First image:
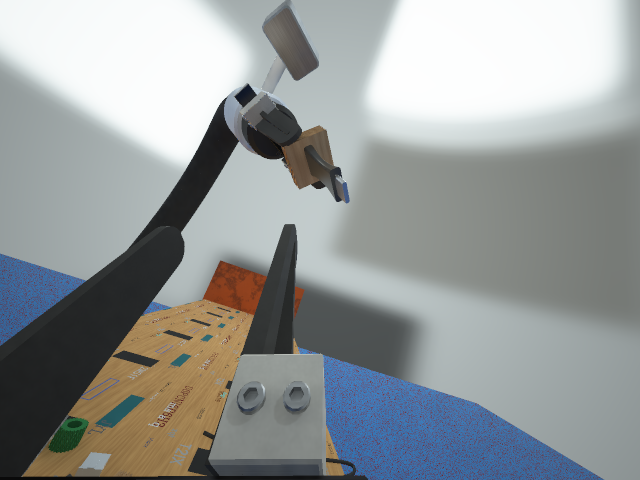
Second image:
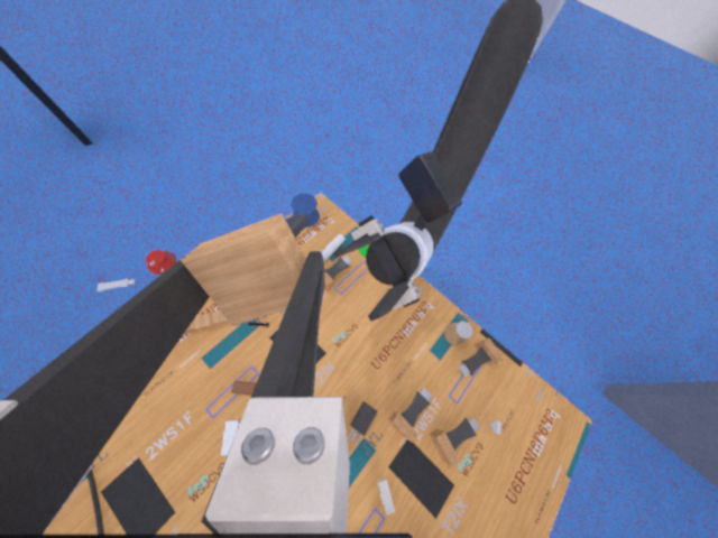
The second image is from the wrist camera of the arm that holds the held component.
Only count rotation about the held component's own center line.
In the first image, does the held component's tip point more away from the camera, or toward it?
Toward

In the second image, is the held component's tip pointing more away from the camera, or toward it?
Away

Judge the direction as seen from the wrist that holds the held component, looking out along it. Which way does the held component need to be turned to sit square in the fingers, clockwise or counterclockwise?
Clockwise

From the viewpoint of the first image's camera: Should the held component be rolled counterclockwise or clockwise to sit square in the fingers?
Counterclockwise
